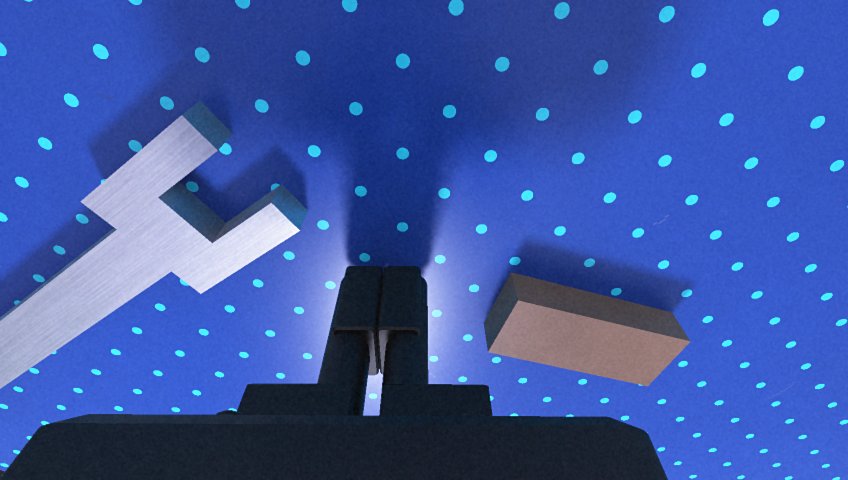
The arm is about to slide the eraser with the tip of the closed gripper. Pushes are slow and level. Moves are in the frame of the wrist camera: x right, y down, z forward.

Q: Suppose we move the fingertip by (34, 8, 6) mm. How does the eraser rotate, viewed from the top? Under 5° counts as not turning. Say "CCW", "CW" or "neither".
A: neither

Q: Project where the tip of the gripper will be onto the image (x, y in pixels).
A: (509, 317)
